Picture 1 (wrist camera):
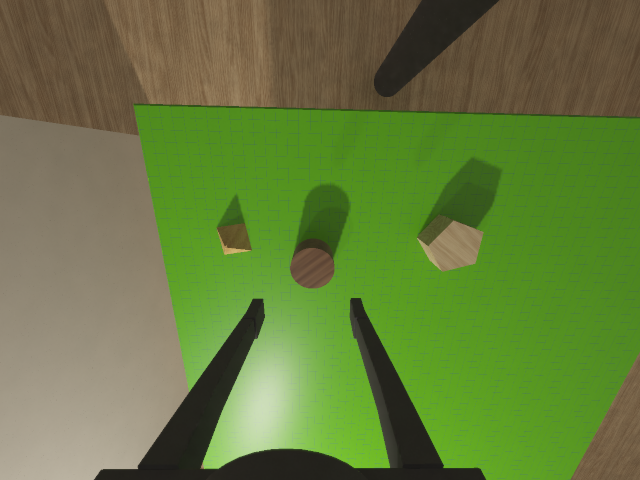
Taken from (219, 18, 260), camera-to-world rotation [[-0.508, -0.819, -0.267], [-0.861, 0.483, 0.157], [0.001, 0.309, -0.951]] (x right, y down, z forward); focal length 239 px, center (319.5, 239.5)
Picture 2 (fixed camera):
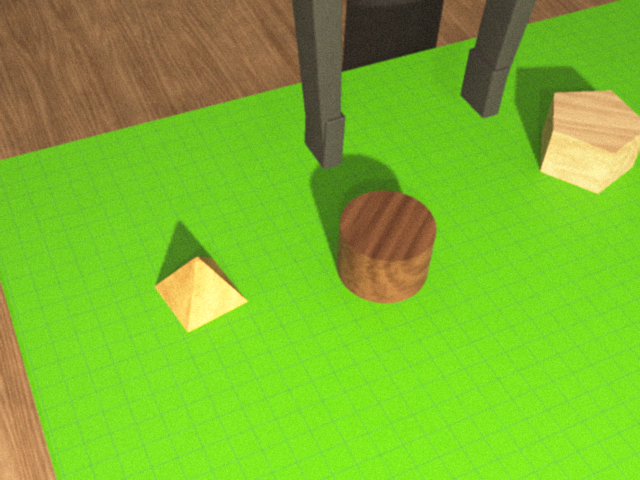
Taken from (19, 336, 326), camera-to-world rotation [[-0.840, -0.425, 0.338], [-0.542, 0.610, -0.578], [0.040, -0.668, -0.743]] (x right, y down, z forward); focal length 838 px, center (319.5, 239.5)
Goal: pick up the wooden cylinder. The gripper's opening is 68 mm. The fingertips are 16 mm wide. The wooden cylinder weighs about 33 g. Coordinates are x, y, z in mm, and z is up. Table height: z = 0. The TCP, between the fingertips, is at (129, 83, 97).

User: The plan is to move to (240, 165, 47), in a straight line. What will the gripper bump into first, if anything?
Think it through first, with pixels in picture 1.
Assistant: Path of the gripper's tip: (307, 308) to (171, 226)
Height above the table: 97 mm to 47 mm
Nothing is in the way.
Answer: Nothing

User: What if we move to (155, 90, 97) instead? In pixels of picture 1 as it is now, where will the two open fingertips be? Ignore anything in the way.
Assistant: (238, 287) and (326, 287)

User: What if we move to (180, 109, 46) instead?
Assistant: (223, 249) and (294, 249)

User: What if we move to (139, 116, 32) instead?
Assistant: (246, 280) and (310, 279)

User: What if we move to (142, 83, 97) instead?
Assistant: (255, 296) and (342, 296)
